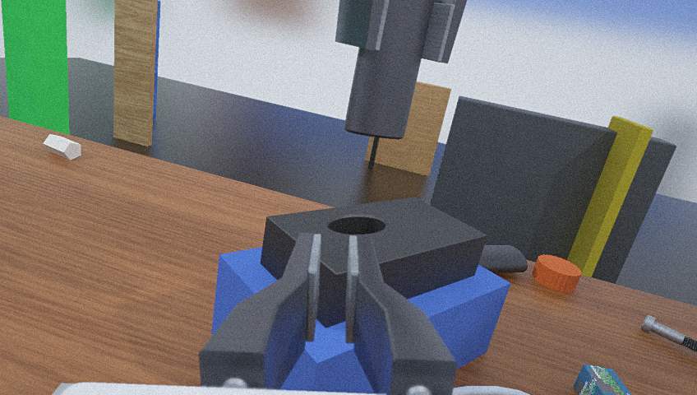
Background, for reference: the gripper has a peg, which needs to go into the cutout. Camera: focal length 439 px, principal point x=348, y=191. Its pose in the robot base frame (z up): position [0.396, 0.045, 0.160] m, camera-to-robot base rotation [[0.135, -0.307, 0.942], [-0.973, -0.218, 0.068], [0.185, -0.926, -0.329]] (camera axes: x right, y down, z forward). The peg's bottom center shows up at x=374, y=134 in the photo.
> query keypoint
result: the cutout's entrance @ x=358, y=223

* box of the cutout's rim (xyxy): [328, 215, 386, 233]
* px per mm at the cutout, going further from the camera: 0.8
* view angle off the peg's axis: 84°
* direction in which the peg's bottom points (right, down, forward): [-0.19, 0.95, 0.24]
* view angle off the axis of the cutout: 67°
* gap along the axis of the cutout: 46 mm
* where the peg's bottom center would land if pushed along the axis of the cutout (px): x=355, y=223
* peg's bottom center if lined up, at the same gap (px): x=377, y=135

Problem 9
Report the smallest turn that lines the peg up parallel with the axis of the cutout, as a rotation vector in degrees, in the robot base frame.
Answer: [1, -5, 0]

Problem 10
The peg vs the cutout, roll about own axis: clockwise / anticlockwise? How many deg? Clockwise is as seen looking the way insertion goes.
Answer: 6° clockwise

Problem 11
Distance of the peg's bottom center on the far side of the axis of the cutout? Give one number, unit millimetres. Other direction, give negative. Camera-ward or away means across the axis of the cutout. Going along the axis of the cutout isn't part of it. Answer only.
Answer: 0
